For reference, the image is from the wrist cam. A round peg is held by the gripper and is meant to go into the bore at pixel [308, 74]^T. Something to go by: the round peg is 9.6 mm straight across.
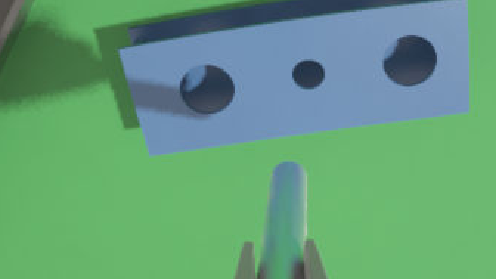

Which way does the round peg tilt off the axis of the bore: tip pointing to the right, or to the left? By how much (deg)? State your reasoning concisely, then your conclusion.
Tip at (288, 178)
30 mm back along its center line: (284, 235)
If it were straight, that would be at (293, 252)
The difference has a component of 7.1 px to the left
At about 4.45 px/mm, that's 7.1 / 4.45 = 1.6 mm
Its rear end leans asin(1.6 / 30) = 3° that way, so its tip points to the right
=> Right, 3 deg

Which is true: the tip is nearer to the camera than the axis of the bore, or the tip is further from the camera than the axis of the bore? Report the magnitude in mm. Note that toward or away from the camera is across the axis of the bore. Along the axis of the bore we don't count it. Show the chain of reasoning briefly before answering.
Tip at (288, 178), bore at (308, 74)
Gap along the axis ≈ 41.0 mm
Pushed straight in, it lands at (283, 104)
Its miss has a component of 26.8 px further from the camera
Scale that way ≈ 2.88 px/mm
Offset = 26.8 / 2.88 = 9.3 mm
=> Further, 9.3 mm

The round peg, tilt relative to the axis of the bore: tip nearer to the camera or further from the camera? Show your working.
Tip at (288, 178)
30 mm back along its center line: (284, 235)
If it were straight, that would be at (293, 252)
The difference has a component of 17.0 px nearer to the camera
At about 3.42 px/mm, that's 17.0 / 3.42 = 5.0 mm
Its rear end leans asin(5.0 / 30) = 10° that way, so its tip points further from the camera
=> Further

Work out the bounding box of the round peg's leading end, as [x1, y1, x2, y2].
[270, 161, 307, 194]

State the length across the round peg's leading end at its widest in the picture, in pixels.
37 px

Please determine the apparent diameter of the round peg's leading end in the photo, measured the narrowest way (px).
33 px

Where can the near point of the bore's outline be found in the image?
(307, 59)

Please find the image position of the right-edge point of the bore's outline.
(324, 73)

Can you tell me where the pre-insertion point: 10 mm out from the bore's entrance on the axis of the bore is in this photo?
(310, 89)

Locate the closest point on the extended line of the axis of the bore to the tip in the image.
(318, 144)
